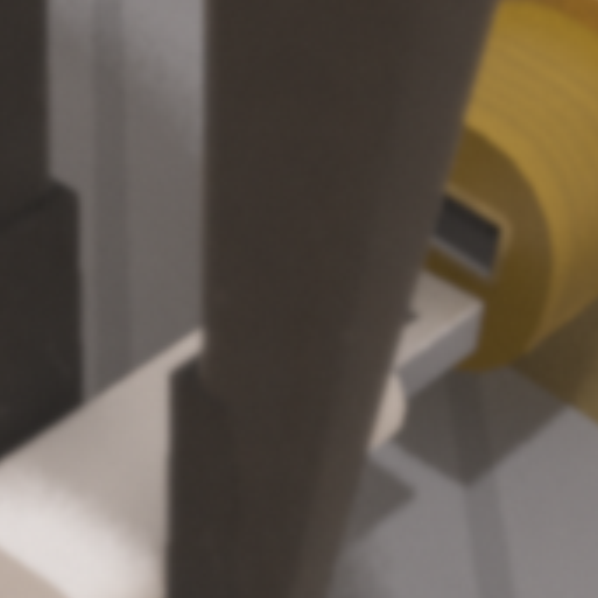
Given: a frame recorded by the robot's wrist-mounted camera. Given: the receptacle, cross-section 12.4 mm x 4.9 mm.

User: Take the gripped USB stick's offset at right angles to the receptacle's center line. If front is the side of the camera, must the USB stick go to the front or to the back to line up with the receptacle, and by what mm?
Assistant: To the front, 1.8 mm.

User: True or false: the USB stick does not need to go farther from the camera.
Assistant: True

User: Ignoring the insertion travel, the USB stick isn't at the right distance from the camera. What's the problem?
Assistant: It's too far from the camera.

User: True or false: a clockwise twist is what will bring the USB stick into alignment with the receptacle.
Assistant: True

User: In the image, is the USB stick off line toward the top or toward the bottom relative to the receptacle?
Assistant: Toward the bottom

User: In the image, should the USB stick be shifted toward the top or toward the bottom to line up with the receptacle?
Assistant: Toward the top

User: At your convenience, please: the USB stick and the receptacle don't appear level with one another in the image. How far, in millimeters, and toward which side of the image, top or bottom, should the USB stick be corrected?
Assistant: Toward the top, 4.3 mm
